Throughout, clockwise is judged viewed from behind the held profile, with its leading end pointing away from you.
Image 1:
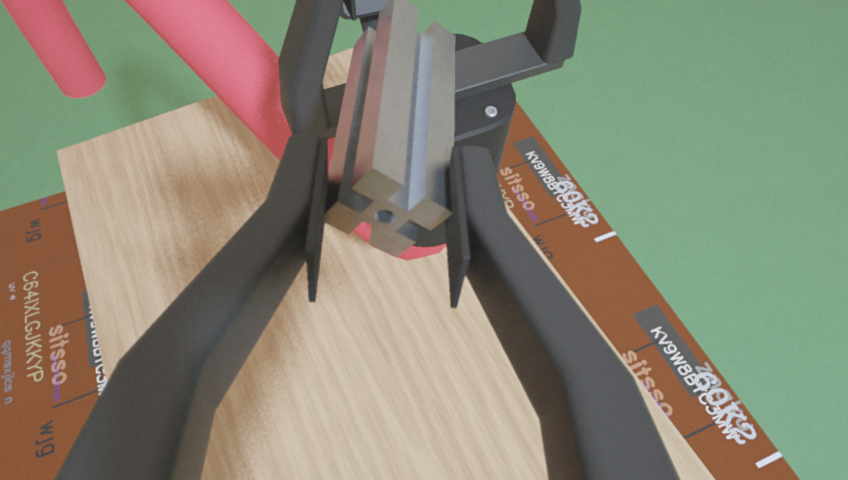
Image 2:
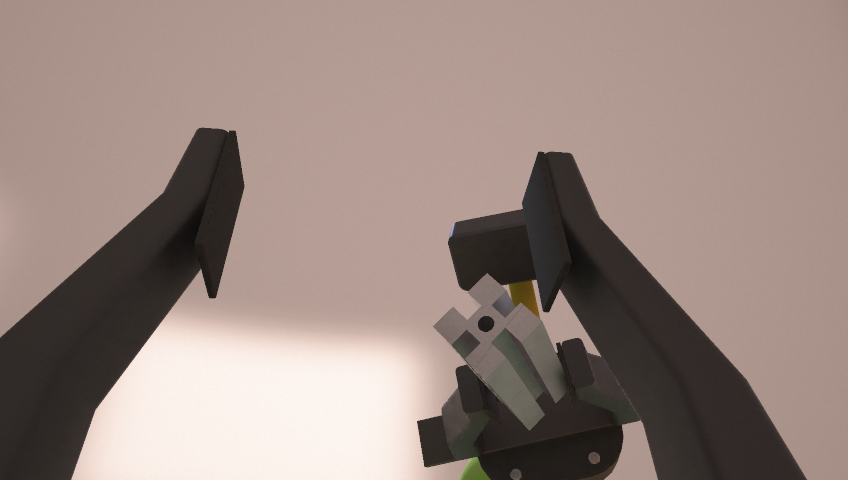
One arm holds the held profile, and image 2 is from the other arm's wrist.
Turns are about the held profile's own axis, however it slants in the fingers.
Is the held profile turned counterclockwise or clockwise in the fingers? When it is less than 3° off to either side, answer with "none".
Clockwise

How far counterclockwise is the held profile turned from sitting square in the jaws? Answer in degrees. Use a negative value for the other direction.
-32
